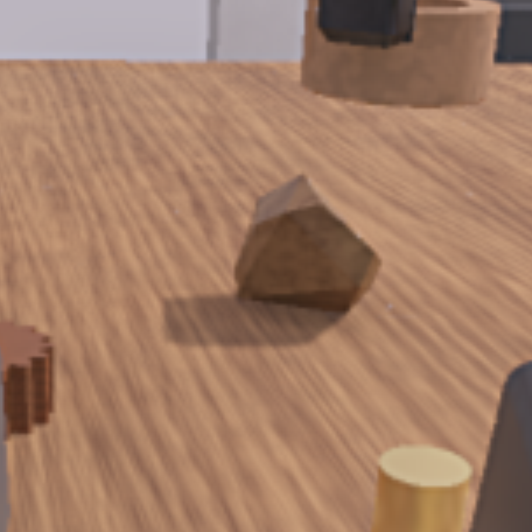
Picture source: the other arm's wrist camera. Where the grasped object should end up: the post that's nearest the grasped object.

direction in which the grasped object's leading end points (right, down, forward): [-0.04, 0.89, 0.45]
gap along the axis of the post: 41.5 mm
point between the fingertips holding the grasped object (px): (403, 27)
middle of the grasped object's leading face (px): (393, 89)
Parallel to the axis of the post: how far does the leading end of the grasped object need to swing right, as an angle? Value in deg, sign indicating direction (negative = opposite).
0
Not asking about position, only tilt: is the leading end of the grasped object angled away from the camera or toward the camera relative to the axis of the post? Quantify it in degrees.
0°
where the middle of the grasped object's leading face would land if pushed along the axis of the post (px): (355, 437)
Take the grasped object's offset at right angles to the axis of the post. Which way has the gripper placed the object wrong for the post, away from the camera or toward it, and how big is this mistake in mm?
Away from the camera, 5.6 mm.
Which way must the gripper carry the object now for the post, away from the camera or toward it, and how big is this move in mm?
Toward the camera, 5.6 mm.
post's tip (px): (425, 465)
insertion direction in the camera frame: [-0.04, 0.89, 0.45]
